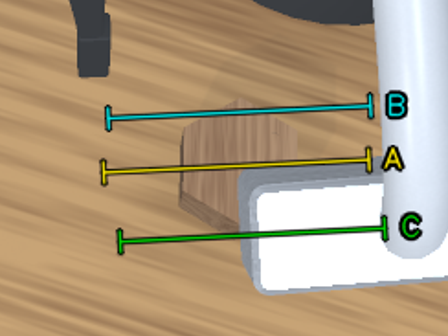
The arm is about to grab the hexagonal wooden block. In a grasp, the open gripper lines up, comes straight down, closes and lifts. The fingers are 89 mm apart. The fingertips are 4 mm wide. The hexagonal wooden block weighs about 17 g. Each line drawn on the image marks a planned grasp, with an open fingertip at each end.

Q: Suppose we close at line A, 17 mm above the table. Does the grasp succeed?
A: Yes.
